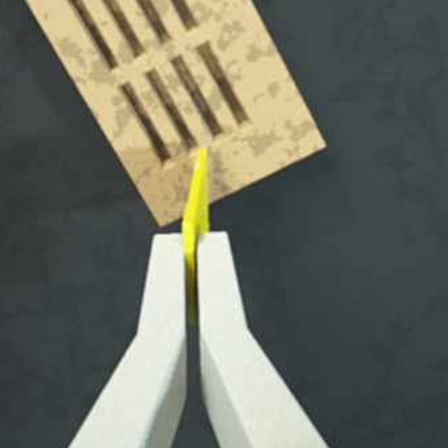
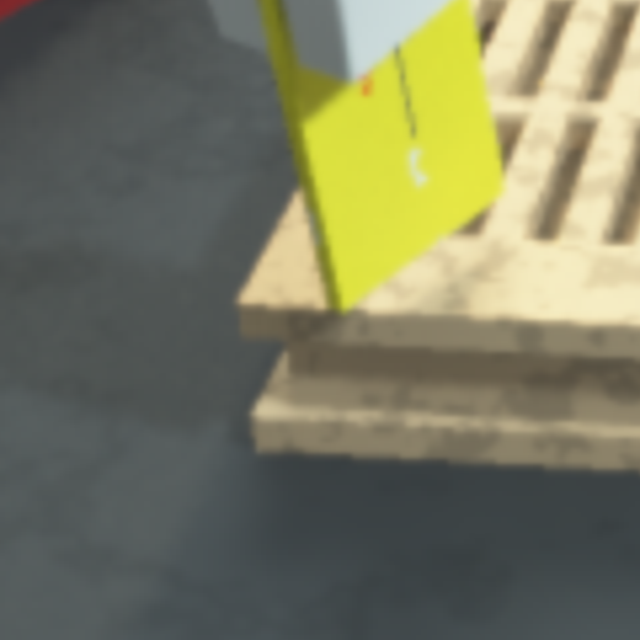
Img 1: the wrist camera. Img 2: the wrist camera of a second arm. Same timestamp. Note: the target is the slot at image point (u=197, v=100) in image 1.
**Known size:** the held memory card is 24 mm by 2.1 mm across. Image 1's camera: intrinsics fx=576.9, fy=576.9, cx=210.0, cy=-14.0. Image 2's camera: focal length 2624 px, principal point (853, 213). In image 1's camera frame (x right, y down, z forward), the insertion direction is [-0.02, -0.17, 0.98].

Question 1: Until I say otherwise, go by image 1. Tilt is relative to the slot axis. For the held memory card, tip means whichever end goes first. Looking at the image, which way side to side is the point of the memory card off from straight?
Right
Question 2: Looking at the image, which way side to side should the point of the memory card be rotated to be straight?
Left
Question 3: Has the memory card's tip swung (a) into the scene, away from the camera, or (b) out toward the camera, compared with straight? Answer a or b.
b
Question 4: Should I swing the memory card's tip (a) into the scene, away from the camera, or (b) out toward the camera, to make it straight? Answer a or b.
a
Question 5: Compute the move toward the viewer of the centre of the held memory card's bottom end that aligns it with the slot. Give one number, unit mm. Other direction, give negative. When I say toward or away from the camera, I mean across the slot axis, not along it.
23.2
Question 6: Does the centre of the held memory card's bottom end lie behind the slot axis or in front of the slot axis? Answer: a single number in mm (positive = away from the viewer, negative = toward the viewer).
23.2
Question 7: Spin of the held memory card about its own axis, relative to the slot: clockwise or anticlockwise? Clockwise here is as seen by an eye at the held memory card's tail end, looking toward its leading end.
clockwise
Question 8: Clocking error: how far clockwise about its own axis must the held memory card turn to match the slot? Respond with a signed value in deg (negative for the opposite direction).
-27
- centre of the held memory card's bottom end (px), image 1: (203, 189)
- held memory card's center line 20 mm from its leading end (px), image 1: (195, 238)
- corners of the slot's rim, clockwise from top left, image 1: (169, 62), (180, 56), (225, 137), (214, 143)
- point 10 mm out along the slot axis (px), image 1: (197, 115)
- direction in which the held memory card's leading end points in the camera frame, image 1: [0.08, -0.22, 0.97]
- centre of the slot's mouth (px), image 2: (560, 175)
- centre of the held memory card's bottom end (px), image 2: (419, 249)
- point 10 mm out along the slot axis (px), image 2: (555, 88)
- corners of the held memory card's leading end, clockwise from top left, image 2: (327, 309), (489, 190), (506, 193), (344, 313)
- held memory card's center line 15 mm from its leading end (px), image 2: (390, 108)
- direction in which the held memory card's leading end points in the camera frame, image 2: [0.10, 0.87, 0.49]
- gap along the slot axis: 3.3 mm
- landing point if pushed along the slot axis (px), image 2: (422, 279)
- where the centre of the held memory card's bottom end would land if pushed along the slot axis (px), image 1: (203, 182)
